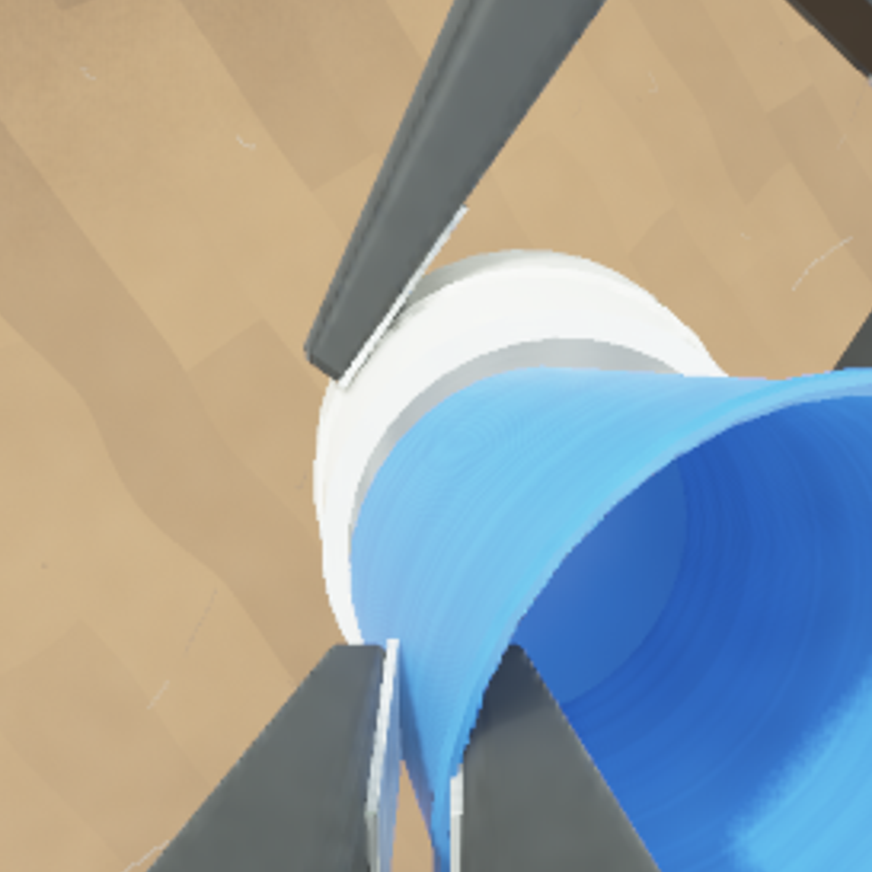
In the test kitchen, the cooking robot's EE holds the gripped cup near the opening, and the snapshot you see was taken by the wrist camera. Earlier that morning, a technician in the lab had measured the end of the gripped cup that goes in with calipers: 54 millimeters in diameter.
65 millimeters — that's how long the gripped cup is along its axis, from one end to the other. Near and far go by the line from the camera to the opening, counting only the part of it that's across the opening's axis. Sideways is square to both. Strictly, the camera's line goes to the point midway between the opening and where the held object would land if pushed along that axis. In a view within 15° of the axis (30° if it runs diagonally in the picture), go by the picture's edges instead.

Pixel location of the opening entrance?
(556, 545)
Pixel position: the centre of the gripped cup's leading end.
(528, 553)
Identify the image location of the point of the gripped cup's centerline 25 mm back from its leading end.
(612, 617)
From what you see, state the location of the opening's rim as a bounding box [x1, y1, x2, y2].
[348, 337, 757, 726]
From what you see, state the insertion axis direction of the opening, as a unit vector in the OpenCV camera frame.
[-0.12, -0.42, 0.90]
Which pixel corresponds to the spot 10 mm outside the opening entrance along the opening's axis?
(567, 569)
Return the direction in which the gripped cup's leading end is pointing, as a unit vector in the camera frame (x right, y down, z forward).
[-0.42, -0.38, 0.83]
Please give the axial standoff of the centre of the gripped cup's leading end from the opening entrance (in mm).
13.3
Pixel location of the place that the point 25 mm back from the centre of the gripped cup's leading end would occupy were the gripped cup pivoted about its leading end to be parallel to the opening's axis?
(553, 625)
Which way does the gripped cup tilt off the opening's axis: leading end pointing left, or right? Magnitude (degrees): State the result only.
16.9 degrees left
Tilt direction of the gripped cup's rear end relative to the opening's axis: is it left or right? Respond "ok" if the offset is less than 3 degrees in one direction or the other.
Right
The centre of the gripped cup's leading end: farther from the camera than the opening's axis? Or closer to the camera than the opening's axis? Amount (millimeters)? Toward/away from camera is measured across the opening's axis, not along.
6.1 mm closer
